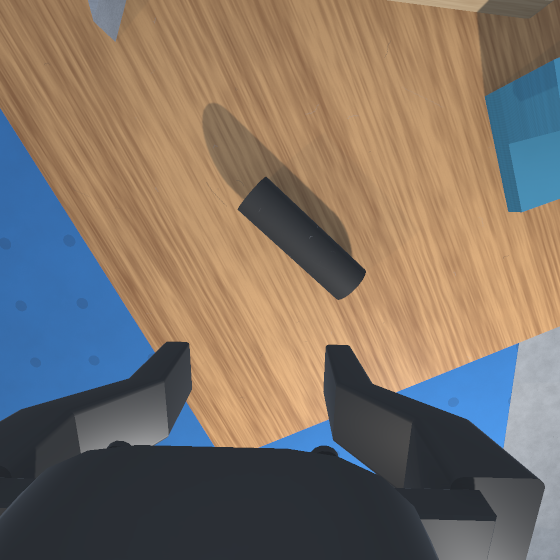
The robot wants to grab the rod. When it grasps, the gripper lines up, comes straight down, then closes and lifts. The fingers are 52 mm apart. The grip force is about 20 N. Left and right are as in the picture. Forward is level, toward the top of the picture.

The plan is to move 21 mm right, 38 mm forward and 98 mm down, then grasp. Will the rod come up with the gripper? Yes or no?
No
